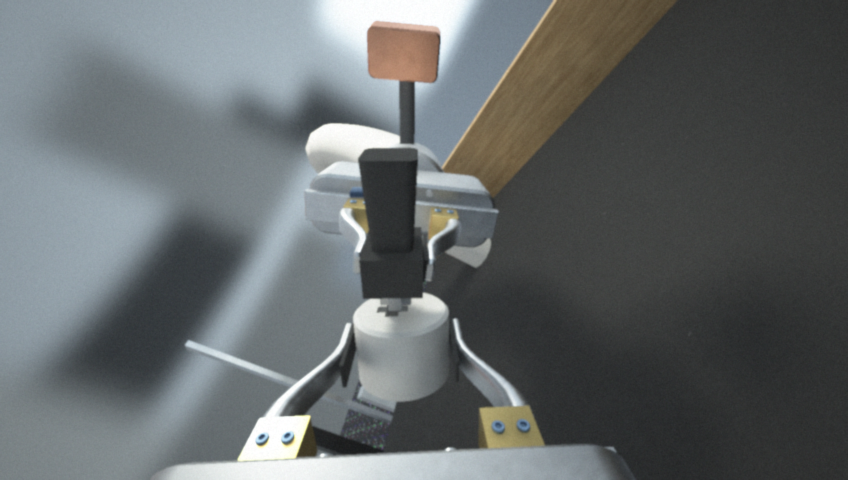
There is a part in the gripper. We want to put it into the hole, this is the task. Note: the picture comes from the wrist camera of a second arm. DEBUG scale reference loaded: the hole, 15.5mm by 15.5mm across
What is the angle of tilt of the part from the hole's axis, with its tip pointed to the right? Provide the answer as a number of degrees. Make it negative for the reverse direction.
-1
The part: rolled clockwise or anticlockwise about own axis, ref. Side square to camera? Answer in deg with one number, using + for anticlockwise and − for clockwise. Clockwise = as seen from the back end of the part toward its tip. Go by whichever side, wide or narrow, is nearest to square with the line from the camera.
-5
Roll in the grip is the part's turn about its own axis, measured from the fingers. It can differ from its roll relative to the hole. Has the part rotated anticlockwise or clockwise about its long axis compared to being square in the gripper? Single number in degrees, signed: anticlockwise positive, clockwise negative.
1
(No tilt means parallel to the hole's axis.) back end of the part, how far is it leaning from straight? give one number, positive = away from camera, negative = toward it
-12°
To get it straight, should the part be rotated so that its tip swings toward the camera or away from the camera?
Toward the camera
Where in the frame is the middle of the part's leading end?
x=396, y=301
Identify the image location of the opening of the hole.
x=392, y=309
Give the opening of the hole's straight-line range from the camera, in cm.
16.4 cm
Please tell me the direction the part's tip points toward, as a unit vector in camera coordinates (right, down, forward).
[0.00, 0.89, 0.45]
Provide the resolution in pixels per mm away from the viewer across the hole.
0.9
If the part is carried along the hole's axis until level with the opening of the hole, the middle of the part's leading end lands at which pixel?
x=396, y=310
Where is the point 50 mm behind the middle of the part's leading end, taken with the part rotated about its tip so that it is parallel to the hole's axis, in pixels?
x=389, y=200
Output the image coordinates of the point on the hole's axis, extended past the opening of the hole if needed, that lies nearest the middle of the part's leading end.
x=391, y=300
